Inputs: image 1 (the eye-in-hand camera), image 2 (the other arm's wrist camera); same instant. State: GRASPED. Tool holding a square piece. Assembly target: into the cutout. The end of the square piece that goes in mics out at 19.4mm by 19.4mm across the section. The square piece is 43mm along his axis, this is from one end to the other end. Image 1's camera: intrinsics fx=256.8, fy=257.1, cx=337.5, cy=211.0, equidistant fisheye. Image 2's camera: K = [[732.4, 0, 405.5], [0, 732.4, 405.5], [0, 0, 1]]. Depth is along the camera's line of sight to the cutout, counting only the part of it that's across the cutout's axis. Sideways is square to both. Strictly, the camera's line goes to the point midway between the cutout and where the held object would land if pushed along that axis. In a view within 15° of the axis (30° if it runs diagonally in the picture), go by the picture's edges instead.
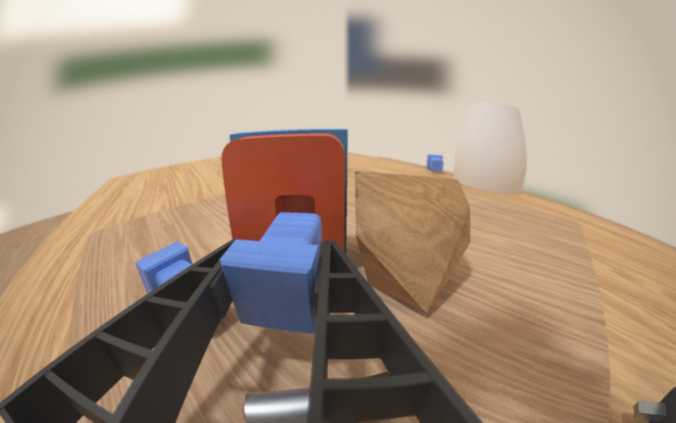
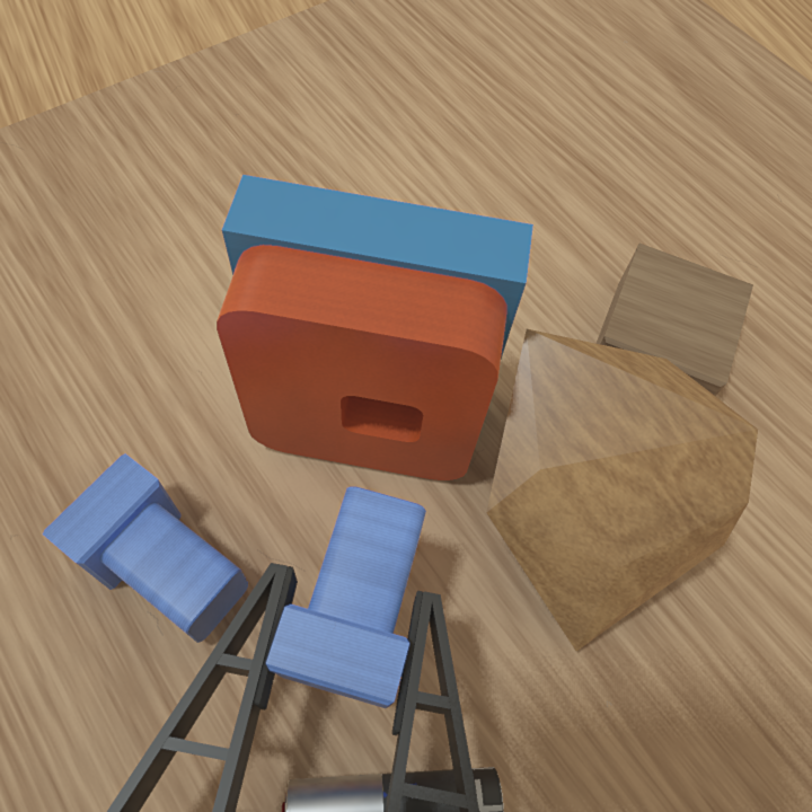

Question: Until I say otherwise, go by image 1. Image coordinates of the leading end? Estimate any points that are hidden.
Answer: (299, 232)
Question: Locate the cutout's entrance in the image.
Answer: (295, 214)
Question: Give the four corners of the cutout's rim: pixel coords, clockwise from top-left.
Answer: (274, 195), (314, 194), (316, 232), (277, 232)
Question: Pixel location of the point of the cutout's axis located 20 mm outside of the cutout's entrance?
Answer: (288, 230)
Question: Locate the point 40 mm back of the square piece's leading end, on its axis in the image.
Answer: (271, 295)
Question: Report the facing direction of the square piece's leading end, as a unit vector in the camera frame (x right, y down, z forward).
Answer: [0.09, -0.41, 0.91]
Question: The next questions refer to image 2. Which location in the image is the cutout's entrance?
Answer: (381, 420)
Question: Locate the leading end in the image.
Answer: (386, 506)
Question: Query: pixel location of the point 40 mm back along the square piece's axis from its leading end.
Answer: (336, 675)
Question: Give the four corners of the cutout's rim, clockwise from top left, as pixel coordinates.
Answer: (340, 393), (424, 408), (418, 444), (341, 430)
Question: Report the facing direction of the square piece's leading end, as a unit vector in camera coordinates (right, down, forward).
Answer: [0.27, -0.88, 0.40]
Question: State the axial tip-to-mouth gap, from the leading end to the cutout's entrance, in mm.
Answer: 22.9 mm
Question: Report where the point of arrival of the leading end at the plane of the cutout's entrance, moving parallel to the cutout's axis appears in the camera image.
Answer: (402, 423)
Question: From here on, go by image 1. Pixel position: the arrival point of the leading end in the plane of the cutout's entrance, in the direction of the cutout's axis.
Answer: (305, 213)
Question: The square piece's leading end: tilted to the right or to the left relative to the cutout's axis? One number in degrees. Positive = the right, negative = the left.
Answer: 4
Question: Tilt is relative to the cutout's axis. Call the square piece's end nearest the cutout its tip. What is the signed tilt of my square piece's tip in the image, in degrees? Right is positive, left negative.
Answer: 4°
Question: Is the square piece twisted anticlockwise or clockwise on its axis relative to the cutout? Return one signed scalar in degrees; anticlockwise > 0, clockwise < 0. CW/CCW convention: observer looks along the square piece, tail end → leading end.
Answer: 0
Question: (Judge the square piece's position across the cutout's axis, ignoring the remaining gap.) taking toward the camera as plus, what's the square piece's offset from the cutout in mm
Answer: +2.3 mm
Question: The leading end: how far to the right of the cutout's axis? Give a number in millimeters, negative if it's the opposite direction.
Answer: 5.1
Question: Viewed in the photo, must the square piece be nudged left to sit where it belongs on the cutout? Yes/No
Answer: Yes
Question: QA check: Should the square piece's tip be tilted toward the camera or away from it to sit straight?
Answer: The tip should be tilted 6° away from the camera.
